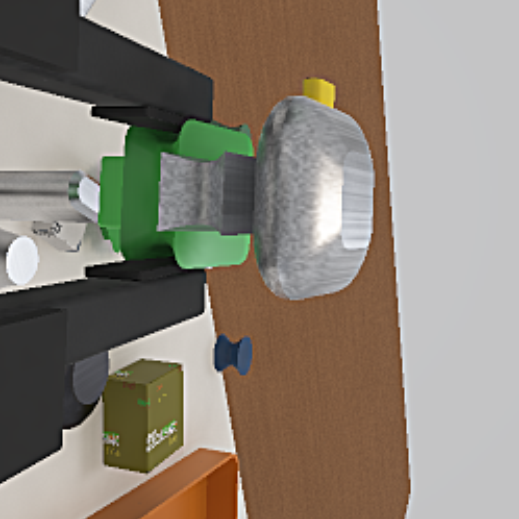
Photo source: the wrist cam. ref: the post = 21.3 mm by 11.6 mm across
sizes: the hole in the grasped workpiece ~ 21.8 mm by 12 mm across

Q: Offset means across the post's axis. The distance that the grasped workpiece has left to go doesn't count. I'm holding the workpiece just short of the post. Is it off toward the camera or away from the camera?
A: It's off toward the camera.
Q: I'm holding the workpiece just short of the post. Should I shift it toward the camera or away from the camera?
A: I should shift it away from the camera.
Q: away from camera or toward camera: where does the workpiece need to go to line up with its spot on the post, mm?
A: away from camera, 6.3 mm
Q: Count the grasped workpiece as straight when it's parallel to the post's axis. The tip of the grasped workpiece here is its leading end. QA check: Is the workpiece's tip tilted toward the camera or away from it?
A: The tip is tilted 5° away from the camera.
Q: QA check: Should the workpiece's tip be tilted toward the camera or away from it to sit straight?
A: The tip should be tilted 5° toward the camera.
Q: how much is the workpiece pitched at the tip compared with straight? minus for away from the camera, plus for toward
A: -5°
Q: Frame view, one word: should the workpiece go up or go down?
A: down
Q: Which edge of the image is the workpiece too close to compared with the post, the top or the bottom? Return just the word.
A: top
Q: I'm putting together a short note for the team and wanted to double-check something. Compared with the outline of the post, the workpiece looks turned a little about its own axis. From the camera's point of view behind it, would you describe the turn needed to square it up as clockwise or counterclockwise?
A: Clockwise
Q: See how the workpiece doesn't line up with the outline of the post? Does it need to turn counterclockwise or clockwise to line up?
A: clockwise
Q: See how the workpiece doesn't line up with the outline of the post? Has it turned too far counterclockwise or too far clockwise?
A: counterclockwise
